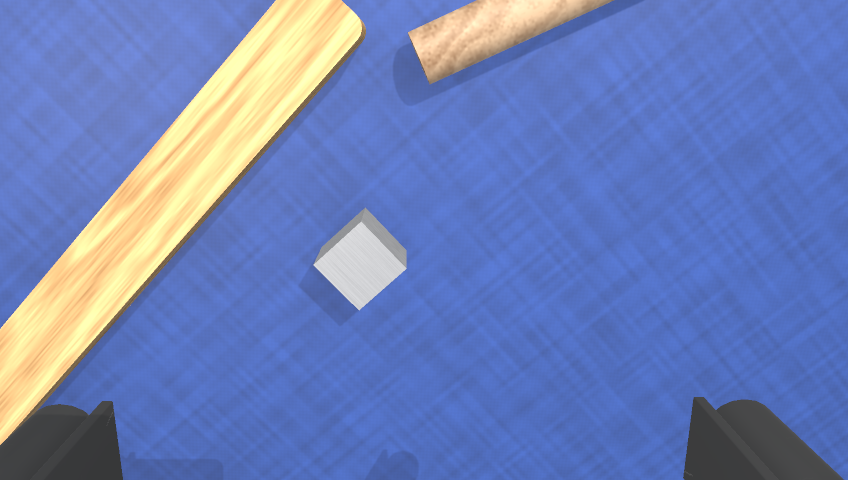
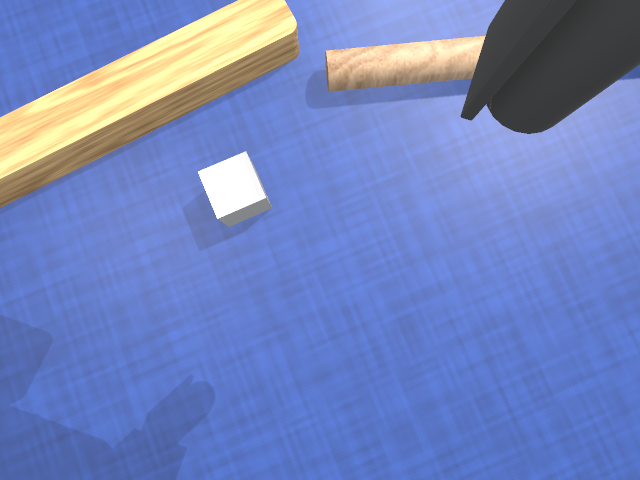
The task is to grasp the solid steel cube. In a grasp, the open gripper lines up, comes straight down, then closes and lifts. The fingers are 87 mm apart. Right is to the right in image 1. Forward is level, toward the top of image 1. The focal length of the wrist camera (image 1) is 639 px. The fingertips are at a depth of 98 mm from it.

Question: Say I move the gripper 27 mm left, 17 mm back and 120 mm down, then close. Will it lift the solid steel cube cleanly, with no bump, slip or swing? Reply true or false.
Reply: false
